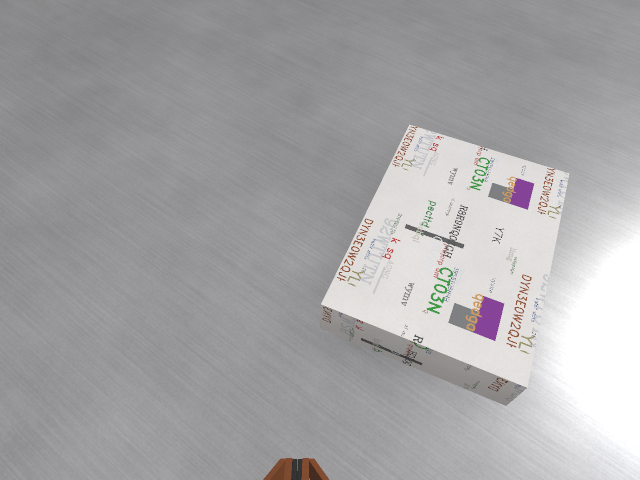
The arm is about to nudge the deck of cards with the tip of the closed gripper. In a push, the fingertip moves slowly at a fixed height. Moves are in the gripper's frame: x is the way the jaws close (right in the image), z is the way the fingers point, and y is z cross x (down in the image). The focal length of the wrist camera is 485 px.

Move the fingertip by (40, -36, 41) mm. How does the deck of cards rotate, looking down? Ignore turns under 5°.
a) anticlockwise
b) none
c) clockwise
b

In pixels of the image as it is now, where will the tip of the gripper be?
(411, 303)

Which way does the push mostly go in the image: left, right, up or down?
up

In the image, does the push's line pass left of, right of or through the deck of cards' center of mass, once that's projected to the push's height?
Through it
